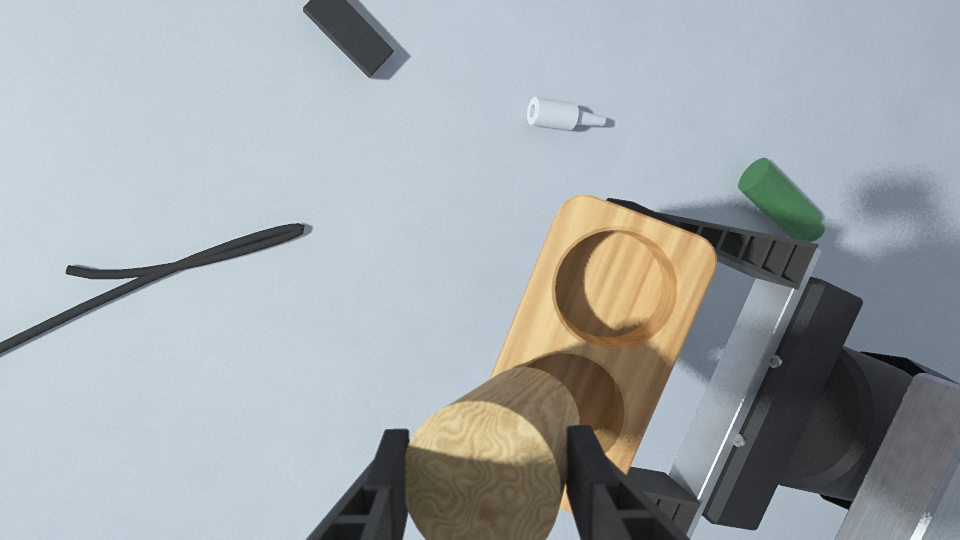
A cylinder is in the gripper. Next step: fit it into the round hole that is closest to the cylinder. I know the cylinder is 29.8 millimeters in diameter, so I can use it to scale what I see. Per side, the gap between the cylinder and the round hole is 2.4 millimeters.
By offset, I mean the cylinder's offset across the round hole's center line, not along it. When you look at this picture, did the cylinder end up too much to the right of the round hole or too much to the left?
left
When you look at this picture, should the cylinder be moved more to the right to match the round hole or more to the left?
right
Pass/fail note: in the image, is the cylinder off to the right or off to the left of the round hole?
Off to the left
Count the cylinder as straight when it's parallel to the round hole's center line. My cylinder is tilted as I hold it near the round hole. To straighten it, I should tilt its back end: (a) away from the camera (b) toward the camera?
a
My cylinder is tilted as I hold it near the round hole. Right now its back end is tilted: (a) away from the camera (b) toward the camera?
b
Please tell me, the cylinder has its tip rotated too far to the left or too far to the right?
Too far to the right.
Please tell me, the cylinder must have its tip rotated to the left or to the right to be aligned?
To the left.
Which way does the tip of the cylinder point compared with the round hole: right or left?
Right
